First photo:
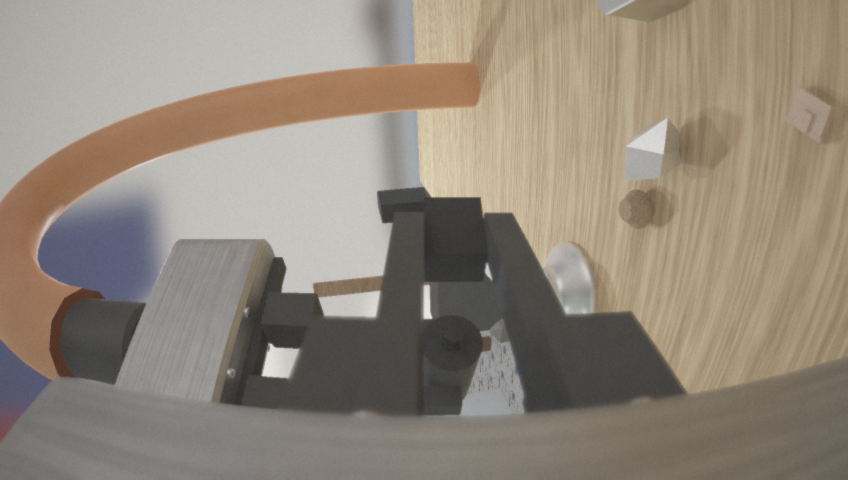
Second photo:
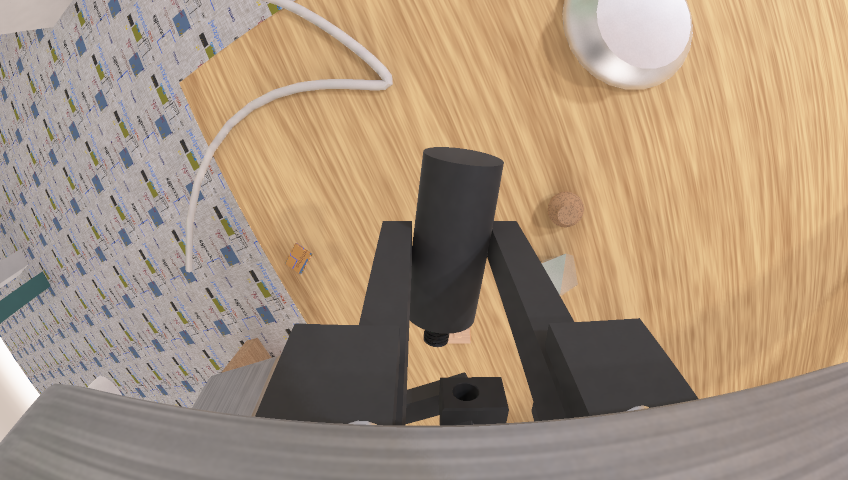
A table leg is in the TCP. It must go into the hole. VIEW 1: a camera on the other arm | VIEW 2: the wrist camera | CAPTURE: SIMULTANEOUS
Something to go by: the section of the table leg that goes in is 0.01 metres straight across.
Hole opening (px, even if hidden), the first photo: x=453, y=260
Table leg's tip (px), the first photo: x=454, y=329
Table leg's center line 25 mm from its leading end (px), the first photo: x=450, y=353
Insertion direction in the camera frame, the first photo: [0.00, -0.67, -0.74]
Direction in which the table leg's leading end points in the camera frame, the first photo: [0.01, -0.61, -0.79]
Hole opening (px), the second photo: x=465, y=391
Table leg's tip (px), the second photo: x=435, y=340
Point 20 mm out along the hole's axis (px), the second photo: x=469, y=354
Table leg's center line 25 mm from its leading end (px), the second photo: x=444, y=283
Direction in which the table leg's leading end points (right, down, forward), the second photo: [-0.11, 0.91, 0.39]
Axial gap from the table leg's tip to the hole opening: 26.1 mm
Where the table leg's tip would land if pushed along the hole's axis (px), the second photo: x=432, y=389
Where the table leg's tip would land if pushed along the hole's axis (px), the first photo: x=458, y=291
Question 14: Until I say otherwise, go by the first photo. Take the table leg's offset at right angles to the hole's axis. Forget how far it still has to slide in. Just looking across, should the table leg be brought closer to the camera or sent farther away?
farther away
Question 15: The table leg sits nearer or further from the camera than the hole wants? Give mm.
Nearer, 13.4 mm.
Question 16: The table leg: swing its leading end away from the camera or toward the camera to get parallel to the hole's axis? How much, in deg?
Away, 4.8°
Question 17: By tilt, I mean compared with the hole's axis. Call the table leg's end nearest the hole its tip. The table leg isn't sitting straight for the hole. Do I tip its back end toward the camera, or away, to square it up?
Toward
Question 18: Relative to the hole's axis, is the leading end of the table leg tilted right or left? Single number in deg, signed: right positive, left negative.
+1.0
